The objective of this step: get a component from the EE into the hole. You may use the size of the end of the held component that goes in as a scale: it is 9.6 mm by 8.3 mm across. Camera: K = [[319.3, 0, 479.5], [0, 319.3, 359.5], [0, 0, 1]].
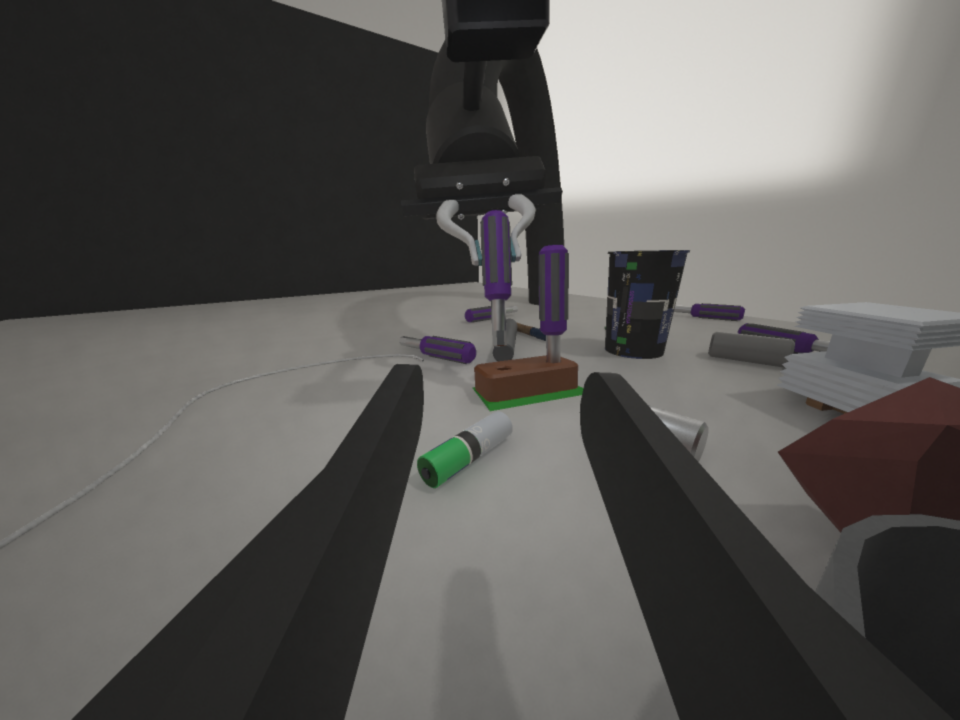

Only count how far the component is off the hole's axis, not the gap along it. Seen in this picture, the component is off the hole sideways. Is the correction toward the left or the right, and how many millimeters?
Toward the right, 1.8 mm

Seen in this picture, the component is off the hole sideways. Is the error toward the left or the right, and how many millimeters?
Toward the left, 1.8 mm

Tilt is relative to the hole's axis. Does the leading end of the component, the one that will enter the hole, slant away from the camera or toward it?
toward
